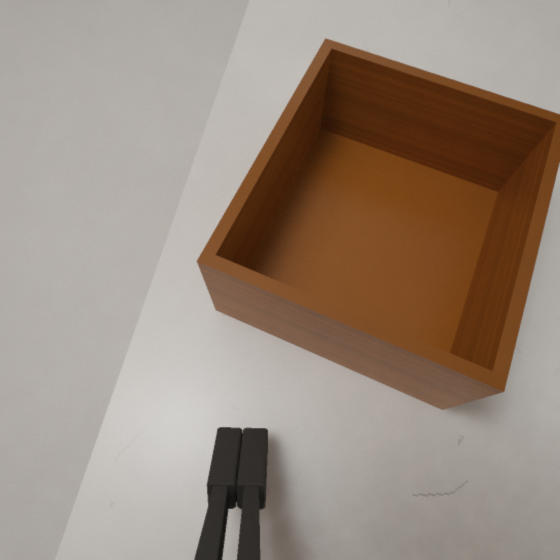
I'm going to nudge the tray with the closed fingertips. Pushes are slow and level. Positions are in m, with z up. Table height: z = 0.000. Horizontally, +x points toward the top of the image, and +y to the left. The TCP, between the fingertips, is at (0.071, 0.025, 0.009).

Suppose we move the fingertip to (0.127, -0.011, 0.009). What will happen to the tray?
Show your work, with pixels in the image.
The push goes from (242, 438) to (344, 277).
In the image, it goes mostly up.
The center of mass is at (379, 227). Projected to the push's height, it's at (375, 236).
The push's line passes through the center of mass.
Pushing up, through the center of mass, slides it with almost no turn.
Answer: It slides along with almost no turn.

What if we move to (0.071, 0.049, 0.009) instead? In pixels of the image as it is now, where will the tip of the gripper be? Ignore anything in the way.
(166, 438)
